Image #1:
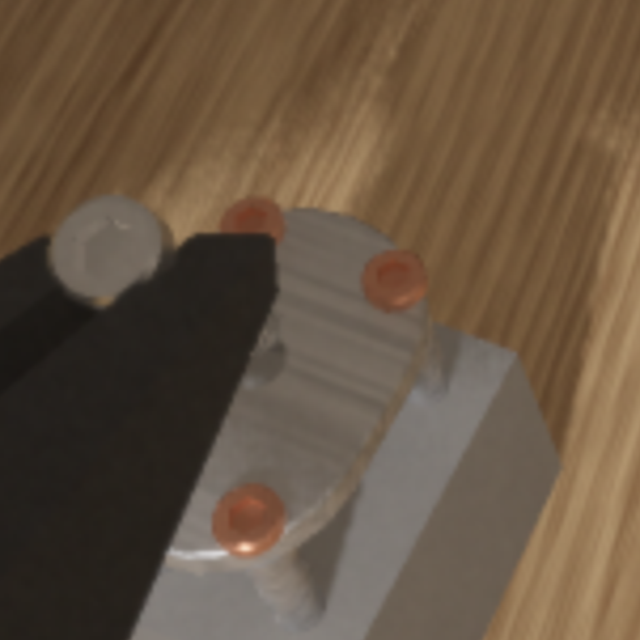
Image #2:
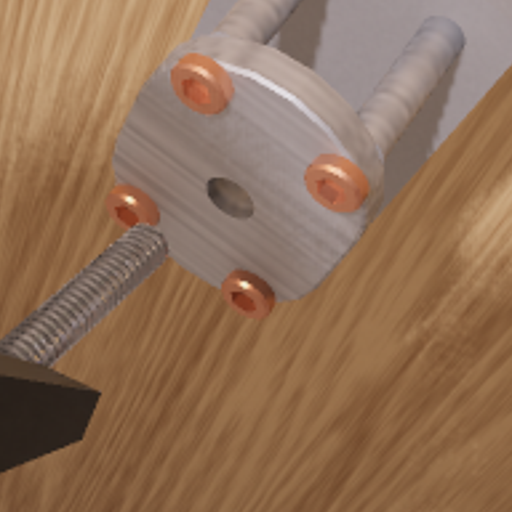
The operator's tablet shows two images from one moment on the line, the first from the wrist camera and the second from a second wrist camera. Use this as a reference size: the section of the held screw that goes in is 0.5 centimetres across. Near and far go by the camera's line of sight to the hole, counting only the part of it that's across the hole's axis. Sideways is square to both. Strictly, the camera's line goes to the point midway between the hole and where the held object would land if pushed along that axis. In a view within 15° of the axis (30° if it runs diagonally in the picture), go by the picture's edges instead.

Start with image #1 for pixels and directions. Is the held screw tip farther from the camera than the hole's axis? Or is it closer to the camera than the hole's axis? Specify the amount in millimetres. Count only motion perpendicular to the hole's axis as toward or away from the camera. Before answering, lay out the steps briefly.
Image #1: tip at [256, 328], hole at [255, 359]
Image #2: tip at [148, 243], hole at [230, 198]
Let g be the gap along the axis, d the offset away from image #1's camera, and s the offset to the right in image #1
s ≈ 1.2 mm
In image #1 it looks 2.5 mm out along the axis: 0.51 g + 0.86 d - 0.01 s = 2.5
In image #2 it looks 8.7 mm out along the axis: 0.83 g + 0.32 d + 0.46 s = 8.7
Solving: g = 11.3 mm, d = -3.8 mm
Answer: closer, 3.8 mm

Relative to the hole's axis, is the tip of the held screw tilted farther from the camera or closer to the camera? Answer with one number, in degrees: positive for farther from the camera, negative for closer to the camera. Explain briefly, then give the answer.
Tip at [256, 328]
30 mm back along its center line: [134, 265]
If it were straight, that would be at [169, 139]
The difference has a component of 87.4 px closer to the camera
At about 10.9 px/mm, that's 87.4 / 10.9 = 8.0 mm
Its tail end leans asin(8.0 / 30) = 15° that way, so its tip points farther from the camera
Answer: 15

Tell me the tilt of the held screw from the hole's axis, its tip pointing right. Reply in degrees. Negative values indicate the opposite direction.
11

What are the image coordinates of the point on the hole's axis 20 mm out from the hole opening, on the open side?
[204, 253]

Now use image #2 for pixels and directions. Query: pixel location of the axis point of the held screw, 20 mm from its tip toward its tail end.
[40, 340]

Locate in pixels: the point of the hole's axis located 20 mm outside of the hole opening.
[128, 331]

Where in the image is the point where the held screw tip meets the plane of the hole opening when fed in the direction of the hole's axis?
[205, 171]

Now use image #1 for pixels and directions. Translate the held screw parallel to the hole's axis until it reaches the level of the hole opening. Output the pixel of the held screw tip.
[282, 383]
